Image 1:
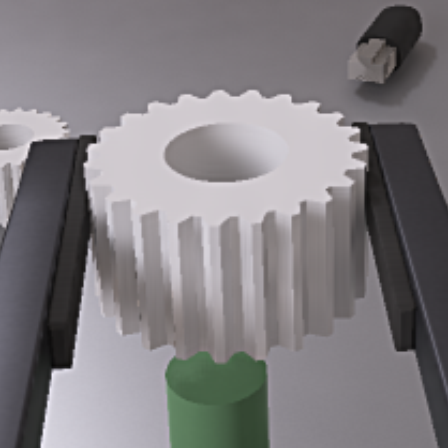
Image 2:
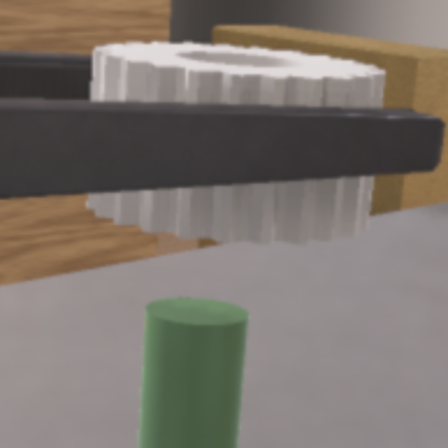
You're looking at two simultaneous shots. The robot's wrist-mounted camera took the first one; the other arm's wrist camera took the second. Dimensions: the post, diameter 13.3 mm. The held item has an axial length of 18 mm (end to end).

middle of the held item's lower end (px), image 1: (231, 278)
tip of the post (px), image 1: (216, 371)
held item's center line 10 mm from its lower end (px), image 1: (228, 210)
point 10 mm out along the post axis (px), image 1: (213, 307)
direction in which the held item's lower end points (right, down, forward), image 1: [0.03, 0.93, 0.37]
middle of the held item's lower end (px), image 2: (228, 213)
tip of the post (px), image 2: (197, 311)
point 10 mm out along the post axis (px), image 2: (202, 233)
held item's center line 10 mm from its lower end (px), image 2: (234, 131)
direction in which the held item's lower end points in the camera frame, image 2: [-0.08, 0.92, 0.38]
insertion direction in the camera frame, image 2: [-0.08, 0.92, 0.38]
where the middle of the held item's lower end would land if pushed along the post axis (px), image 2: (220, 315)
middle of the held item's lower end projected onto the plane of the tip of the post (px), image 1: (235, 361)
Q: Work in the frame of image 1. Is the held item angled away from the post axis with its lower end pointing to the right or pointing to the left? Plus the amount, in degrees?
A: 0 degrees
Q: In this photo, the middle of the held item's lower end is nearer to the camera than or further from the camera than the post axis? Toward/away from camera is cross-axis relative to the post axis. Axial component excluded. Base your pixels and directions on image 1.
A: further
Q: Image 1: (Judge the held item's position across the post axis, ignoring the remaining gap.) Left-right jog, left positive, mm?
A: 2.6 mm
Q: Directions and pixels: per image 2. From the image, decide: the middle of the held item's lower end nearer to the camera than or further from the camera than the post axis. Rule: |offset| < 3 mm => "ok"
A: ok
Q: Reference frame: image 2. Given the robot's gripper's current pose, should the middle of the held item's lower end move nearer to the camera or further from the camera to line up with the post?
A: further
